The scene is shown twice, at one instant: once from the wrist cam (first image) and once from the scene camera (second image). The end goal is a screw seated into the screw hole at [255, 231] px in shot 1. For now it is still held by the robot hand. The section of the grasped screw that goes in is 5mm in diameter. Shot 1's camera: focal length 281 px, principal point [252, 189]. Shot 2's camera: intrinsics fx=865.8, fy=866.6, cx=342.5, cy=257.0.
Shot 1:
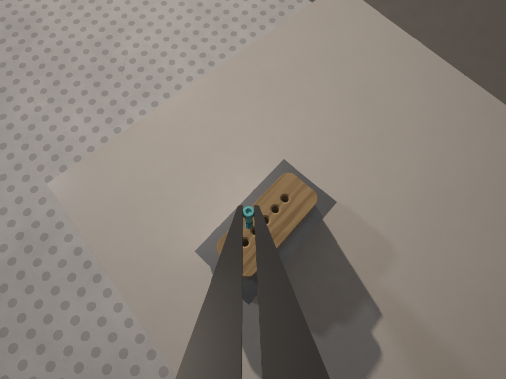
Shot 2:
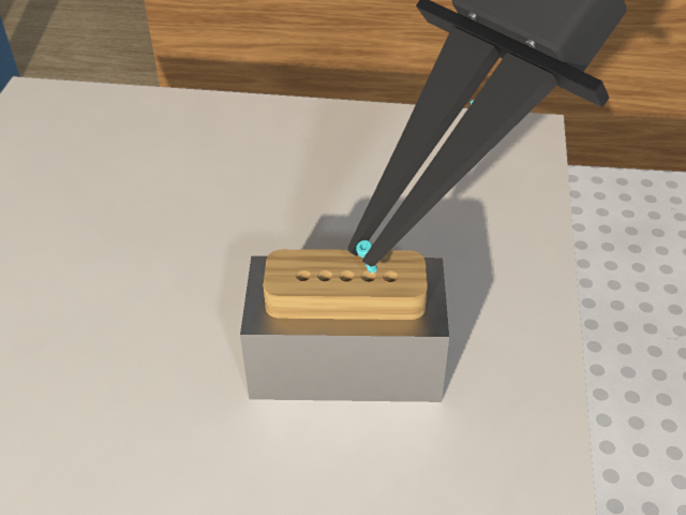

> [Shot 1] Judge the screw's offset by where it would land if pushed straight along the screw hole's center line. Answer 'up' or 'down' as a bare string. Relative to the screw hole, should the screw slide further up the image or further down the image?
down

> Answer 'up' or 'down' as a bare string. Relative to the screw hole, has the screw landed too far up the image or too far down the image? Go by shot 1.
up

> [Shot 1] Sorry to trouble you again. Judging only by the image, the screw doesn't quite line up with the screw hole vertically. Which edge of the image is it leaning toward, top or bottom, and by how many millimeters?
Top, 1.6 mm

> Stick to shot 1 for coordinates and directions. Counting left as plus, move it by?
-4.5 mm

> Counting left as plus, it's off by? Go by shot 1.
4.5 mm

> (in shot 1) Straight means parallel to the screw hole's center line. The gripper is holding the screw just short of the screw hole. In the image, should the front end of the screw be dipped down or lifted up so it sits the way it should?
up

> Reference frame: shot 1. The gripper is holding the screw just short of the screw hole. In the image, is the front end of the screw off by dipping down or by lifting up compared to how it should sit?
down

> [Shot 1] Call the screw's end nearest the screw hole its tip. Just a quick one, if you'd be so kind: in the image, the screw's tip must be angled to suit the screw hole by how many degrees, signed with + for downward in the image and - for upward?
-17.5°
